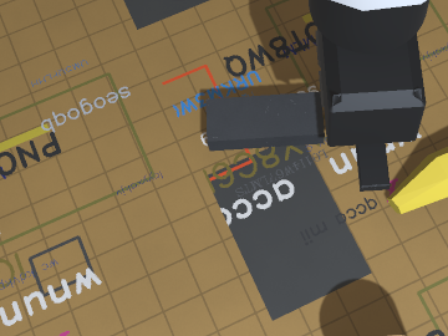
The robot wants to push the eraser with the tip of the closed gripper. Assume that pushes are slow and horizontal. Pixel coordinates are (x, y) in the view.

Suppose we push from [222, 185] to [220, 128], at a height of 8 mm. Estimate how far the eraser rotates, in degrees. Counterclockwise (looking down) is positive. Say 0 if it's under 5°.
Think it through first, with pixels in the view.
In the view, it goes mostly up.
The center of mass is at [265, 121].
The push's line passes left of the center of mass.
Pushing up, left of the center of mass, turns it clockwise.
Answer: -25
